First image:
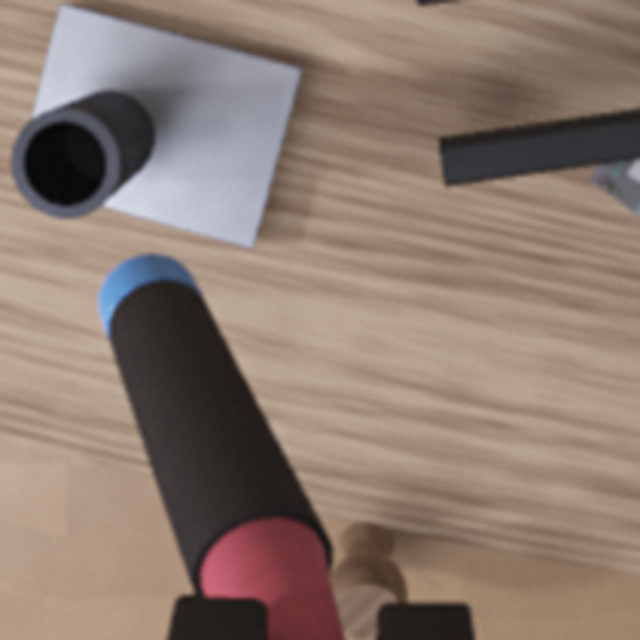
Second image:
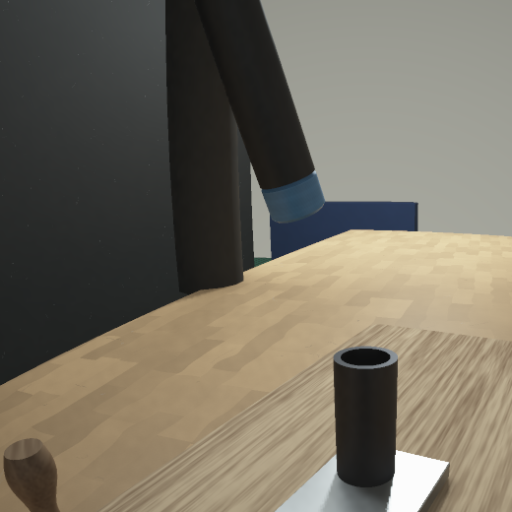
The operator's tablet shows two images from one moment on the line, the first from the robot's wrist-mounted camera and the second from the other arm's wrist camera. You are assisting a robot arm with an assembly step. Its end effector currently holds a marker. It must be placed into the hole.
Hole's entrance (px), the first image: [64, 164]
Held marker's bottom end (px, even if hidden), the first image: [147, 297]
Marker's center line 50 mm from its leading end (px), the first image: [223, 477]
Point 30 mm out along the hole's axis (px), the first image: [25, 188]
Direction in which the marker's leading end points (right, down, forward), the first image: [-0.29, -0.31, 0.90]
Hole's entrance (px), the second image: [365, 356]
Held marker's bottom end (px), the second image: [299, 212]
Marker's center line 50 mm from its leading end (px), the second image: [239, 37]
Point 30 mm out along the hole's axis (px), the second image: [365, 268]
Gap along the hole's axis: 49.8 mm
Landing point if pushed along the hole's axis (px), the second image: [305, 381]
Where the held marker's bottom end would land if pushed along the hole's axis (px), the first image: [187, 234]

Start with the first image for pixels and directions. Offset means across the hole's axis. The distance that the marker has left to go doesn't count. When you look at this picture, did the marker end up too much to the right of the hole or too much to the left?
right

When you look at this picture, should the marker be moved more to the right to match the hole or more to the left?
left

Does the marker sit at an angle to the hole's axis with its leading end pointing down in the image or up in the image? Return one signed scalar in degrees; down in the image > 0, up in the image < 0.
-11.4

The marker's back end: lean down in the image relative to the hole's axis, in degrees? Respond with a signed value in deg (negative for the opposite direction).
11.4

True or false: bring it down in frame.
False

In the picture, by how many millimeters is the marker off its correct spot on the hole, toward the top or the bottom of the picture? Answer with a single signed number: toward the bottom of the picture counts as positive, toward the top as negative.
+13.5 mm

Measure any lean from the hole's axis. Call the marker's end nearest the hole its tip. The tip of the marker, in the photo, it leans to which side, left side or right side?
left

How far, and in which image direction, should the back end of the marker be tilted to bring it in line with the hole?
18.4° to the left

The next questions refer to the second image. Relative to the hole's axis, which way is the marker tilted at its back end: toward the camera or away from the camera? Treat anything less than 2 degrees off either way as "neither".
Toward

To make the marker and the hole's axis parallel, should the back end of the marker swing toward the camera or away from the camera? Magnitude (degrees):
Away, 15.4 degrees
